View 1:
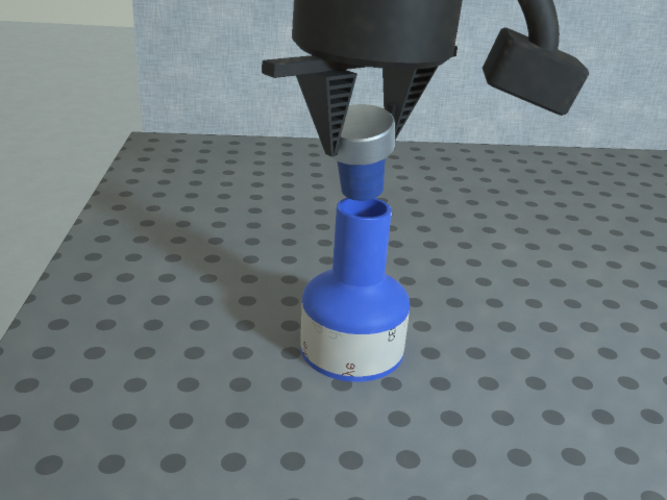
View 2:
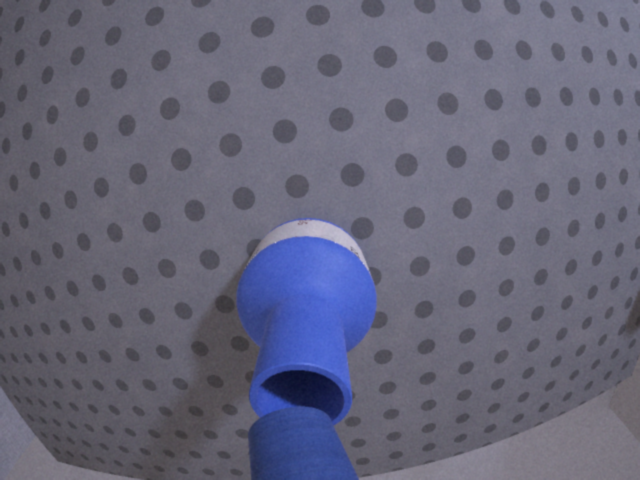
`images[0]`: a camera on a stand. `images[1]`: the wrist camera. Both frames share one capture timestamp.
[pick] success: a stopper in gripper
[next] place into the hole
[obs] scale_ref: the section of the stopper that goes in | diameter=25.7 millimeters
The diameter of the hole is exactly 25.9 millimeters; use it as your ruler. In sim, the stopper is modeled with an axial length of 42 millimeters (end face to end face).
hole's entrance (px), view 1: (364, 207)
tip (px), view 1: (362, 187)
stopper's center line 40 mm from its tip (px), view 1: (359, 124)
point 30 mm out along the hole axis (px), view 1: (368, 155)
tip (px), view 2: (290, 432)
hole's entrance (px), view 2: (300, 402)
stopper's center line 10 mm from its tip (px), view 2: (298, 462)
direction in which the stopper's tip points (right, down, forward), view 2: [-0.26, -0.37, 0.89]
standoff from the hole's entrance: 1.03 cm
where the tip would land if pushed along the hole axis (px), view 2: (292, 406)
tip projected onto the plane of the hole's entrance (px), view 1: (360, 205)
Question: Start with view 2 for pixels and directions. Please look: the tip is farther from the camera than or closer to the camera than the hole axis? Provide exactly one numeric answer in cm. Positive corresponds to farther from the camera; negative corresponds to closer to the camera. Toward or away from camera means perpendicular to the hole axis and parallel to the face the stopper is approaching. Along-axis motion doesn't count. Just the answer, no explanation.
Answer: 0.22
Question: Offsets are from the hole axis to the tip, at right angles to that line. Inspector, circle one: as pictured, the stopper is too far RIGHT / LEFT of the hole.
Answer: Left
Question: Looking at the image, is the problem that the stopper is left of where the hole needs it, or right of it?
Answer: It's left of it.
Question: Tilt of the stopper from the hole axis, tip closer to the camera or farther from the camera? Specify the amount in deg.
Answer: closer, 4 degrees
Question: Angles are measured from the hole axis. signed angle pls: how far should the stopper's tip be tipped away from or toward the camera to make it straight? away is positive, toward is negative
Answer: +4°
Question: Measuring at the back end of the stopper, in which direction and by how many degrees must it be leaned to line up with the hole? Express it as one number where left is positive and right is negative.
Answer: +15°
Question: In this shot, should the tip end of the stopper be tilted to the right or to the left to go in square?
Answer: It should be tilted to the right.
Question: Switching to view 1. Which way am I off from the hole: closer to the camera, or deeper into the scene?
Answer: Deeper into the scene.
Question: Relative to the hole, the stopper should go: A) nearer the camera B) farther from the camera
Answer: A
